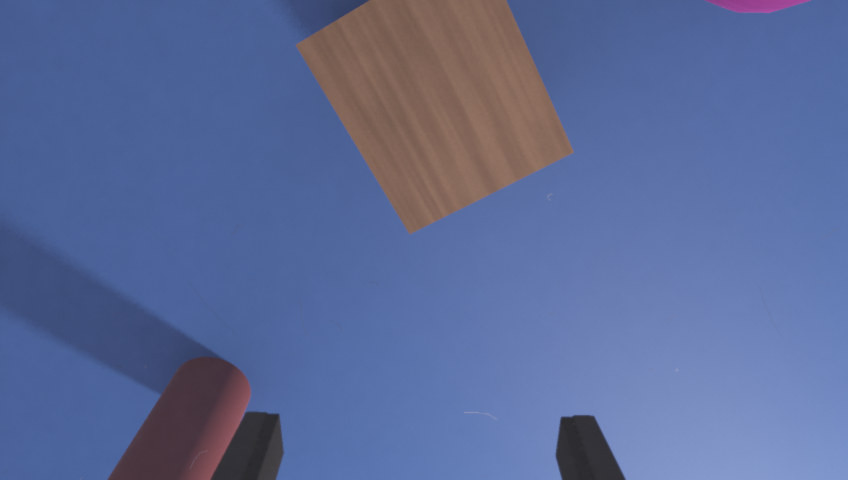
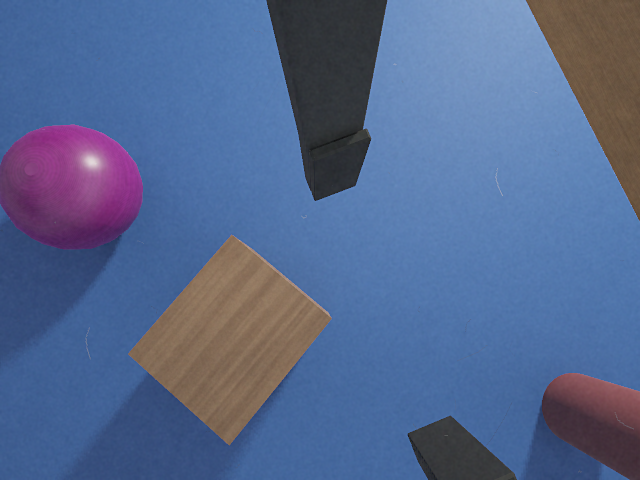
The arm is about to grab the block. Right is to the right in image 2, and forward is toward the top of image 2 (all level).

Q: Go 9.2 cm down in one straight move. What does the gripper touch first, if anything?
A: Nothing
